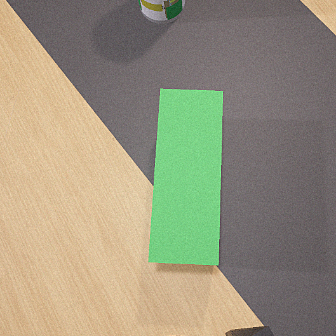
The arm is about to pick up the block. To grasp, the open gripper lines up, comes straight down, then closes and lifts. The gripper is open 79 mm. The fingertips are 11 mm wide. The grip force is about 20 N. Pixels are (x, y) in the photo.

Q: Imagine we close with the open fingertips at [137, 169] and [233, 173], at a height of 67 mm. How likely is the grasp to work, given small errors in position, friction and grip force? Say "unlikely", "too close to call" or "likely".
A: too close to call
